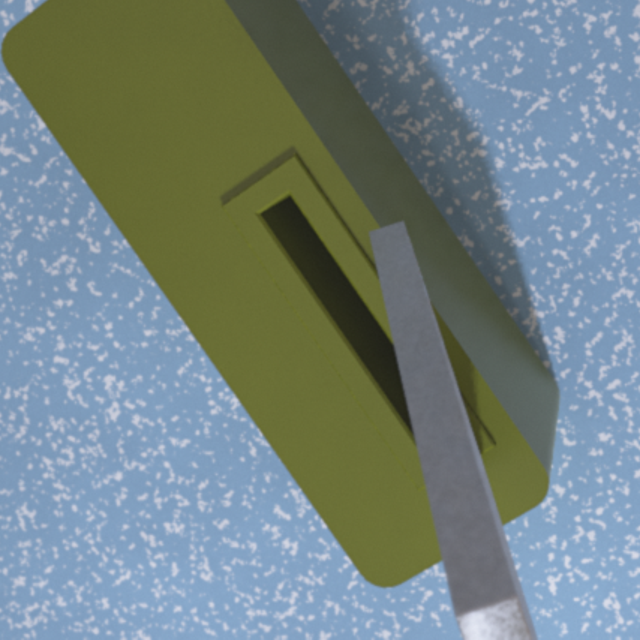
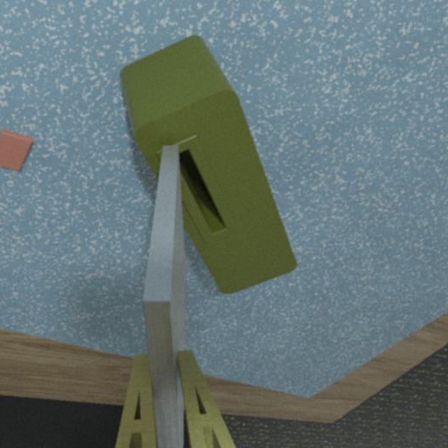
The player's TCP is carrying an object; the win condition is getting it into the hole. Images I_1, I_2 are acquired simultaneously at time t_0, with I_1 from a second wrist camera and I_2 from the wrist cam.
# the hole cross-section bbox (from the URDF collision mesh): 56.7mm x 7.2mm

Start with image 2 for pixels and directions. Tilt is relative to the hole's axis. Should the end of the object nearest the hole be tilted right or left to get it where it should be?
left
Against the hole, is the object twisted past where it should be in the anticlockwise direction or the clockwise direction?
clockwise
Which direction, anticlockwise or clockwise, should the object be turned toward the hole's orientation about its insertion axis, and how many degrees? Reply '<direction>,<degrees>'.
anticlockwise,19
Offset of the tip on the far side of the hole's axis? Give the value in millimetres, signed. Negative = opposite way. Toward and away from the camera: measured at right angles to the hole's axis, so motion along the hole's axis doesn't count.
-9.8
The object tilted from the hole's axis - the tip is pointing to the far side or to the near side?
far side
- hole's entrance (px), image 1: (357, 326)
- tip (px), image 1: (430, 359)
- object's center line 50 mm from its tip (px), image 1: (480, 538)
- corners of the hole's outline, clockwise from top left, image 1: (258, 213), (288, 193), (456, 437), (425, 455)
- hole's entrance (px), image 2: (201, 195)
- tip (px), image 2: (174, 205)
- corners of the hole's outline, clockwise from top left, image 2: (172, 156), (188, 150), (226, 229), (212, 234)
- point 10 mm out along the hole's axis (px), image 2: (207, 211)
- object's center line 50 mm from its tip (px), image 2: (170, 281)
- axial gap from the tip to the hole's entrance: 9.8 mm
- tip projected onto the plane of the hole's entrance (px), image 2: (169, 189)
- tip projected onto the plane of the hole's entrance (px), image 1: (438, 343)
